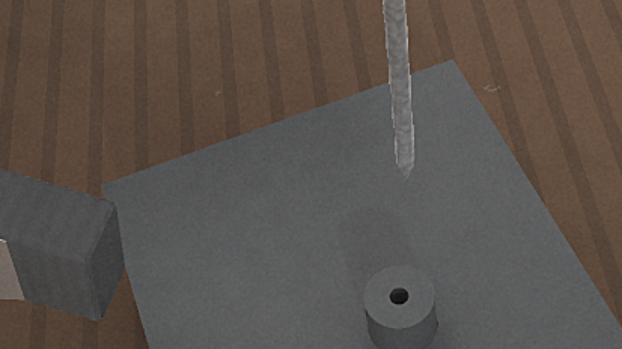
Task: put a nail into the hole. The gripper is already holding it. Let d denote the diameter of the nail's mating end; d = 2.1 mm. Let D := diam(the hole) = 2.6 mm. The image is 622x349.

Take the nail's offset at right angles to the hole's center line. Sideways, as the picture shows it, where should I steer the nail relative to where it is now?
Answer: Further left
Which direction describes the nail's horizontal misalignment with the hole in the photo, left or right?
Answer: Right
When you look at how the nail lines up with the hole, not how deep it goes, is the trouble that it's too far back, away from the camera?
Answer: No
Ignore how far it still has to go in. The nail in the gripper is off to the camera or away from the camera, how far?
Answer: To the camera, 2.2 mm.
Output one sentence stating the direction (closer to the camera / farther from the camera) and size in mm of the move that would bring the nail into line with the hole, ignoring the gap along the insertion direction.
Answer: Move it 2.2 mm farther from the camera.
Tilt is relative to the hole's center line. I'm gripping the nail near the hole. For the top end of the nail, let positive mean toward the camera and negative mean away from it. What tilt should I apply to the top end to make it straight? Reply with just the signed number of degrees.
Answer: -4
